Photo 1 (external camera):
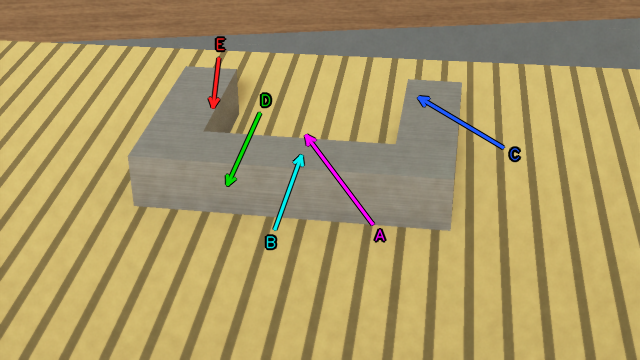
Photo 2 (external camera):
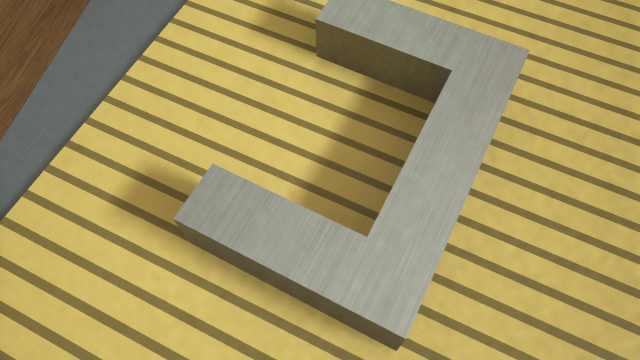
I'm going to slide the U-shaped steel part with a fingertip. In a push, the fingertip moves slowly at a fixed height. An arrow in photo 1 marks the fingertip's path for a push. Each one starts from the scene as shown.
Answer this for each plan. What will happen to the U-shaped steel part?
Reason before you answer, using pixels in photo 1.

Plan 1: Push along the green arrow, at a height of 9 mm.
Center of mass: (302, 152)
Path: (259, 113) to (227, 184)
Looking along the push, its line passes 27 mm right of the center of mass.
Pushing on the right turns it counterclockwise.
Answer: It slides, and turns counterclockwise by about 15° (seen from above).

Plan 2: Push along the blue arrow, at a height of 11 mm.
Center of mass: (302, 152)
Path: (502, 147) to (419, 97)
Looking along the push, its line passes 77 mm right of the center of mass.
Pushing on the right turns it counterclockwise.
Answer: It slides, and turns counterclockwise by about 20° (seen from above).

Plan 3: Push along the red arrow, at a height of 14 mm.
Center of mass: (302, 152)
Path: (218, 58) to (213, 106)
Looking along the push, its line passes 41 mm right of the center of mass.
Pushing on the right turns it counterclockwise.
Answer: It slides, and turns counterclockwise by about 15° (seen from above).
